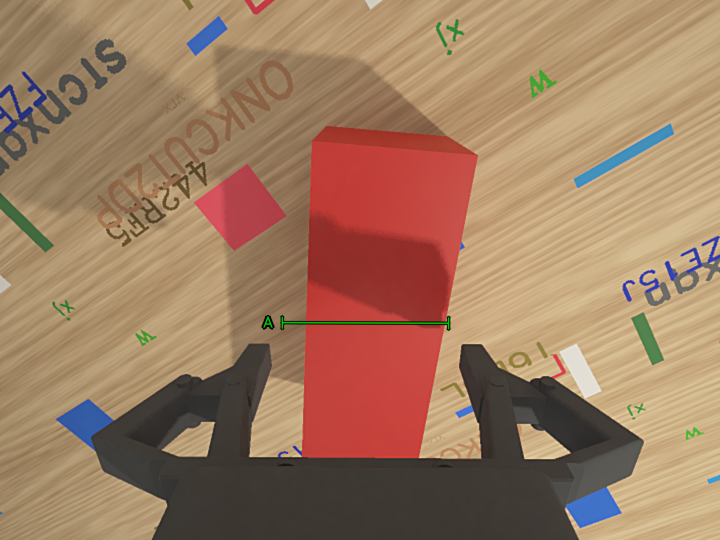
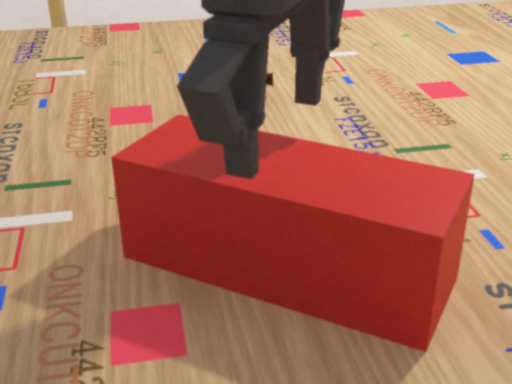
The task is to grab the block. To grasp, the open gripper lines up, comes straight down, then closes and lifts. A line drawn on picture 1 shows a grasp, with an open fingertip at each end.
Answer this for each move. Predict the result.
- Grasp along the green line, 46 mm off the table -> It's held firmly, and lifts cleanly.
